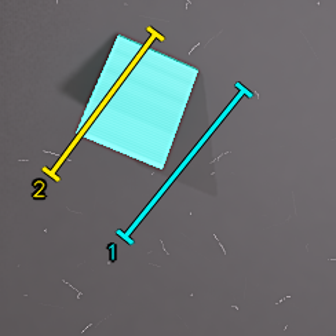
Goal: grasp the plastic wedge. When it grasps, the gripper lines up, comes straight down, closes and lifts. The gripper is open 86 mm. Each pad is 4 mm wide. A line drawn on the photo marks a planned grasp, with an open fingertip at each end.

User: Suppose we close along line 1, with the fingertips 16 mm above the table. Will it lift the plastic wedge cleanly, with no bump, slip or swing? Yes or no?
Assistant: No
